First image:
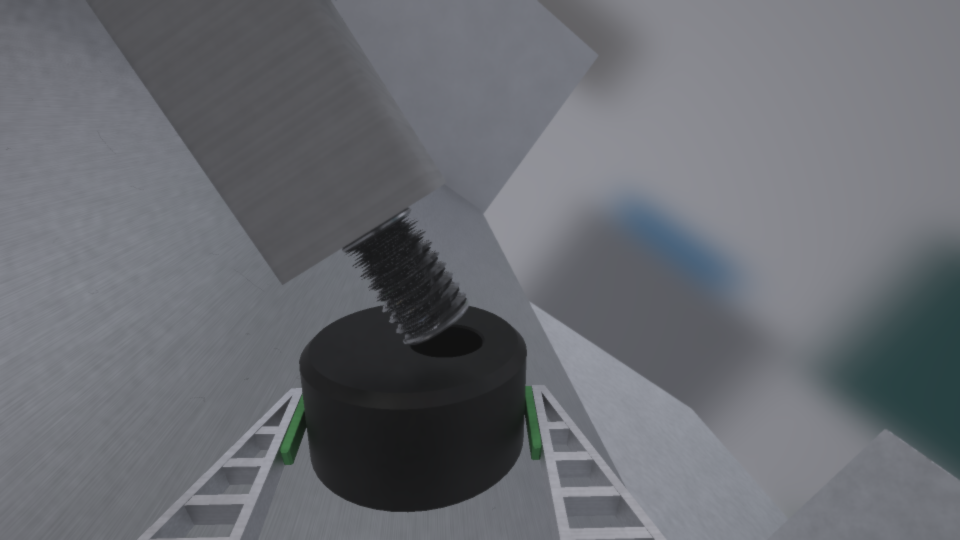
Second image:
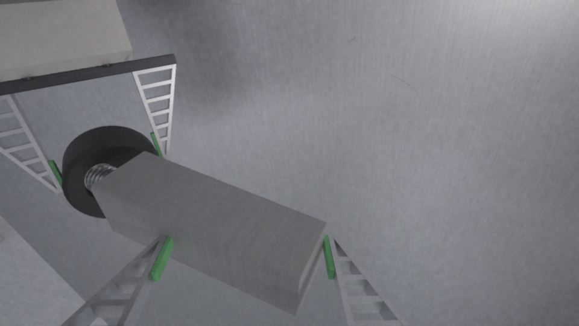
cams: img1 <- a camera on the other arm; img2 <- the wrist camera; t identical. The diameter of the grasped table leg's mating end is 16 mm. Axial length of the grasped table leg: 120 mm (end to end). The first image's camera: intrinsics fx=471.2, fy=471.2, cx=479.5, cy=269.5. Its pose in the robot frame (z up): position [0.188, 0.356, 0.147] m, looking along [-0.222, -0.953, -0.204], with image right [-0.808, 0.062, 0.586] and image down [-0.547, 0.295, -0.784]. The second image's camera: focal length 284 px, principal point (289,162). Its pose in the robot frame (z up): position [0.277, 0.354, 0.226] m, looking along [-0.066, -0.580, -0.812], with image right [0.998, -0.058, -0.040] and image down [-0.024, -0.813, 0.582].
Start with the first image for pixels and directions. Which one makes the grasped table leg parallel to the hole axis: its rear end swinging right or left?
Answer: right
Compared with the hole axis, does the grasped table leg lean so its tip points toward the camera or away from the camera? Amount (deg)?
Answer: toward, 7°
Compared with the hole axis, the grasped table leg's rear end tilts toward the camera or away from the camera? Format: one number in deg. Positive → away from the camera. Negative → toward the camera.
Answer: 7
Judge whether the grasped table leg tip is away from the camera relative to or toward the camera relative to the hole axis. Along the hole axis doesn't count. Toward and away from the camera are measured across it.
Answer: toward
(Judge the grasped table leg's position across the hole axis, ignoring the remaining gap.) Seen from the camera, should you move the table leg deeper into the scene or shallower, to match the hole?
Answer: Deeper
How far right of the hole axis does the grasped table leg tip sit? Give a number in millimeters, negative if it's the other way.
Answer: -1.6
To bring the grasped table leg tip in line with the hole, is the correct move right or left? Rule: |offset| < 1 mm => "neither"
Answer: right
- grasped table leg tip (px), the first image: (438,323)
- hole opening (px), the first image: (446,339)
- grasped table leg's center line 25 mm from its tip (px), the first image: (369,217)
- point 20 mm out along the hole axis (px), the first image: (444,257)
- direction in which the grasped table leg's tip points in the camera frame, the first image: [0.52, 0.83, 0.20]
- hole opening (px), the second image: (104,186)
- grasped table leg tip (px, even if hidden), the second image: (99,177)
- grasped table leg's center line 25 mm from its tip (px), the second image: (133,192)
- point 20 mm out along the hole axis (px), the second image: (108,206)
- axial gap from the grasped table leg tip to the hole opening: 9.5 mm
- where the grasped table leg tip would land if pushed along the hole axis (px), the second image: (97,168)
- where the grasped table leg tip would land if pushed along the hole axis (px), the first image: (439,365)
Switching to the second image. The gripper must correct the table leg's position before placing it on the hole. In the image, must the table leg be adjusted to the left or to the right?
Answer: To the right
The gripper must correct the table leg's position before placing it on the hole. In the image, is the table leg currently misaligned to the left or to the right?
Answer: To the left
